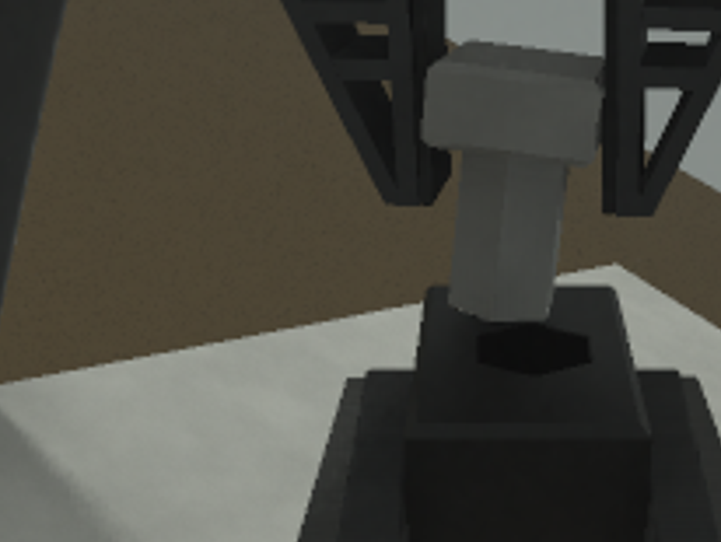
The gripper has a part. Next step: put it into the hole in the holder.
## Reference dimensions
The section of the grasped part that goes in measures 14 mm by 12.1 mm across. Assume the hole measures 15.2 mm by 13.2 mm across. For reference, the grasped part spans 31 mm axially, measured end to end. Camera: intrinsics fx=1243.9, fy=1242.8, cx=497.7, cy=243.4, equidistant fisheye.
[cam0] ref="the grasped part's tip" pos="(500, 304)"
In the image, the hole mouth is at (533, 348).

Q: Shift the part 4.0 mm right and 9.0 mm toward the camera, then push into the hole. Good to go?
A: Not yet. Swing the part's back end 6° left, pivoting on its tip. Roll it 10° counterclockwise, as seen from its back end. Then make that move, and slide it straight in.
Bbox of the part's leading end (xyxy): [449, 286, 551, 323]
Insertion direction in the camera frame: [0.00, 0.94, 0.33]
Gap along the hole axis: 2.0 mm
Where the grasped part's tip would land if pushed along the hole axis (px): (500, 319)
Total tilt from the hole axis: 6°
